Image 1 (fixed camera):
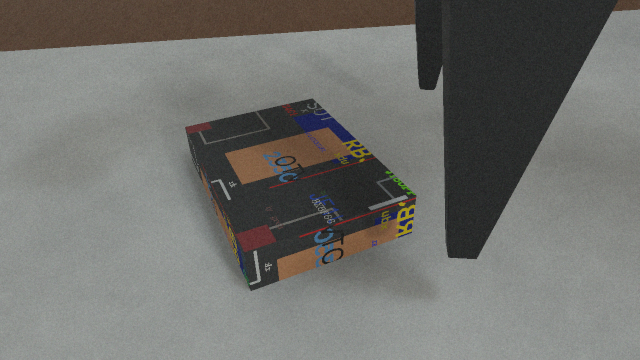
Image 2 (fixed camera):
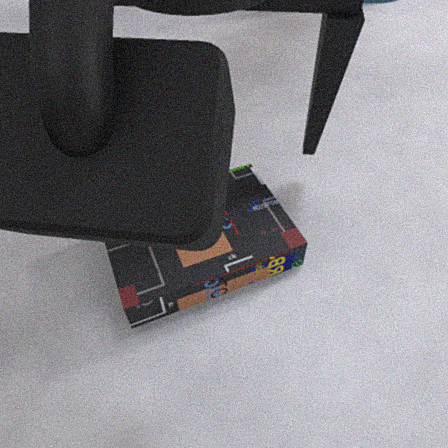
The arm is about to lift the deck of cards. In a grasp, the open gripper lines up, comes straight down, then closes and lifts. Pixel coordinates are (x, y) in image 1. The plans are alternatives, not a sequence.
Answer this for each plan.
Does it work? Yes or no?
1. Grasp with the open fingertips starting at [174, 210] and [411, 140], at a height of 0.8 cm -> Yes
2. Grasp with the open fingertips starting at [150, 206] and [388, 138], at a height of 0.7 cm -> Yes
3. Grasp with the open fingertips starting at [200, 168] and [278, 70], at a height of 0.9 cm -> No
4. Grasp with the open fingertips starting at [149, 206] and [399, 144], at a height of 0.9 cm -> Yes
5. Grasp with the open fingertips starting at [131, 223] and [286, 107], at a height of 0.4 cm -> No
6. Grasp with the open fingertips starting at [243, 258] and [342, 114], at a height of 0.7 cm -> No
